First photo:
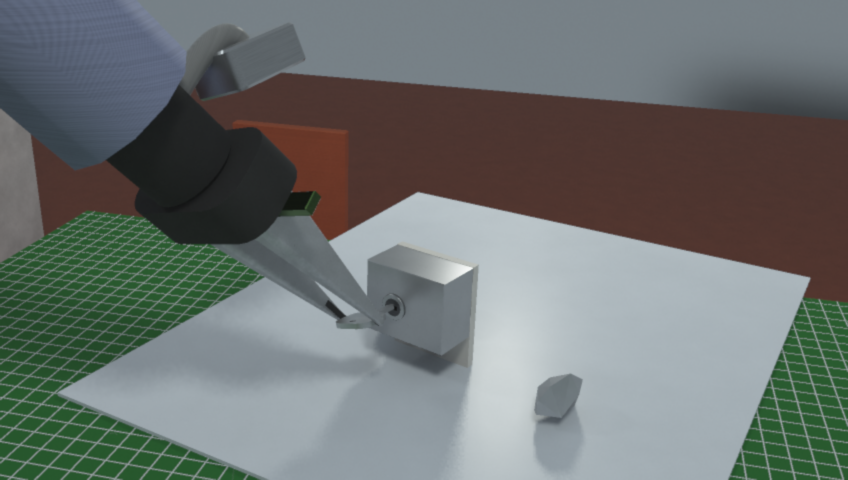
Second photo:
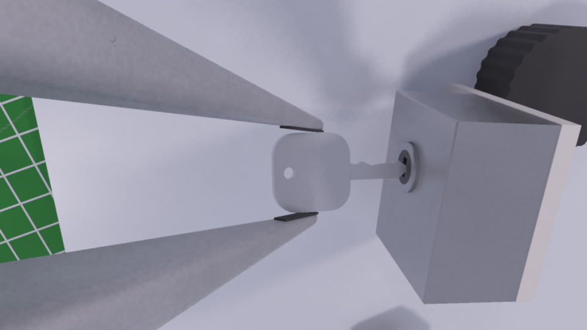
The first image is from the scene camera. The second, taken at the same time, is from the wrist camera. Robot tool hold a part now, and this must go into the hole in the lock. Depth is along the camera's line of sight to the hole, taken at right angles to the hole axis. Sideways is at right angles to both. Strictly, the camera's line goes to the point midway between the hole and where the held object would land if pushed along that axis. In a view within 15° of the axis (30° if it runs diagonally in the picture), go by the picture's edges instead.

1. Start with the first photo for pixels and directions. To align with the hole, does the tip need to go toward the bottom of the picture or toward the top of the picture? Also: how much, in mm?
down, 0.9 mm
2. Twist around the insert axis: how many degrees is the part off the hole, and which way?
16°, counterclockwise
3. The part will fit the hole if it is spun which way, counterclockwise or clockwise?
clockwise
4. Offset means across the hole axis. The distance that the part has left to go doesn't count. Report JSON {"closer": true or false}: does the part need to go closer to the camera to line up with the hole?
{"closer": false}
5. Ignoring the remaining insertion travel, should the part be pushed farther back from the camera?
Yes.
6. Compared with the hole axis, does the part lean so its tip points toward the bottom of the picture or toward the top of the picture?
down
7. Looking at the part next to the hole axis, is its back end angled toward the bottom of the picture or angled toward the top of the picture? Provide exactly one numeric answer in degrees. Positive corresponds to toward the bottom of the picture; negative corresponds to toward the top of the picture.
-3
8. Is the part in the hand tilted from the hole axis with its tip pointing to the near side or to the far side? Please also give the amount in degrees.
far side, 5 degrees
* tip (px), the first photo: [392, 305]
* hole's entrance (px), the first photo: [392, 307]
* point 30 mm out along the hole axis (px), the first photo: [363, 324]
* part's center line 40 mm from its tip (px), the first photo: [355, 323]
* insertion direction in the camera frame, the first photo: [0.58, -0.29, 0.76]
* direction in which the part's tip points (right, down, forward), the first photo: [0.55, -0.20, 0.81]
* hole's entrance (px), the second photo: [404, 167]
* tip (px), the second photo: [404, 168]
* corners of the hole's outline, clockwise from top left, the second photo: [404, 156], [407, 159], [404, 177], [401, 174]
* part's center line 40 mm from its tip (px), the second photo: [294, 172]
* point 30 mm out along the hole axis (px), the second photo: [321, 165]
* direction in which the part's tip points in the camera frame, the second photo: [0.97, -0.03, 0.25]
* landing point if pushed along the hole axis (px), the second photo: [405, 168]
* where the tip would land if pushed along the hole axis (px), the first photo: [392, 305]
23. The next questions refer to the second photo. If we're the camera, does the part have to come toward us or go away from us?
away from us
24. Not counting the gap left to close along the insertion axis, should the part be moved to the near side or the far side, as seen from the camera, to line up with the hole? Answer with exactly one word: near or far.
far
